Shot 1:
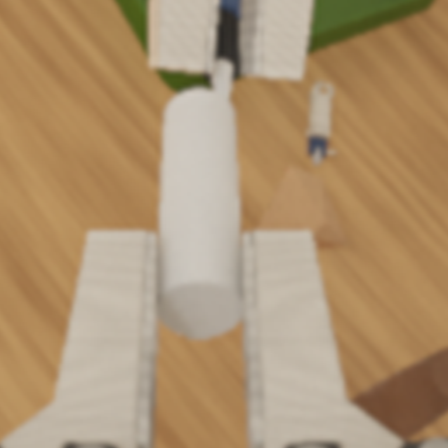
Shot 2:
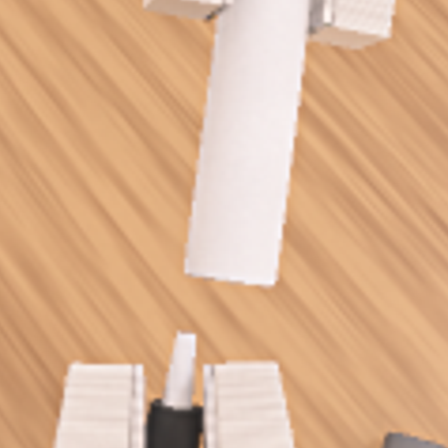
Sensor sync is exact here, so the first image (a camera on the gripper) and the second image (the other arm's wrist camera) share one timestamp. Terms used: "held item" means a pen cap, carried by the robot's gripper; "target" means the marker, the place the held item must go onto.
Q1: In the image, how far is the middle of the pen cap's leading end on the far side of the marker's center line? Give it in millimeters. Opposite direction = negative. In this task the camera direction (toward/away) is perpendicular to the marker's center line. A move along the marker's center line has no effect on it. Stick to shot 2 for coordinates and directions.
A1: -1.6
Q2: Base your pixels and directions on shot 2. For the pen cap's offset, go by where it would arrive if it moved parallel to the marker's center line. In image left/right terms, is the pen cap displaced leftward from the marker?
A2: No
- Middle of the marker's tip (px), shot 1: x=222, y=100
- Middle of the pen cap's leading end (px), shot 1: x=199, y=116
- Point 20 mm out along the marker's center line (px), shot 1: x=224, y=172
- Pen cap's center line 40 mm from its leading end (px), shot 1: x=200, y=286
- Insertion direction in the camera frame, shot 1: [-0.02, -0.55, 0.83]
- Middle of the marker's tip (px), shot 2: x=186, y=333
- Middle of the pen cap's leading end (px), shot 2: x=229, y=279
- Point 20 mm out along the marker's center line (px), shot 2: x=206, y=189
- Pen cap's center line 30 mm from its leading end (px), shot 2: x=257, y=62
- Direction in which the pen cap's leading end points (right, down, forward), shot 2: [-0.13, 0.99, -0.10]
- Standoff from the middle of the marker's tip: 8.1 mm
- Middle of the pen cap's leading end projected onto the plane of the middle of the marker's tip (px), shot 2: x=221, y=339
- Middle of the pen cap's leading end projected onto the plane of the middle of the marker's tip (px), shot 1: x=199, y=89
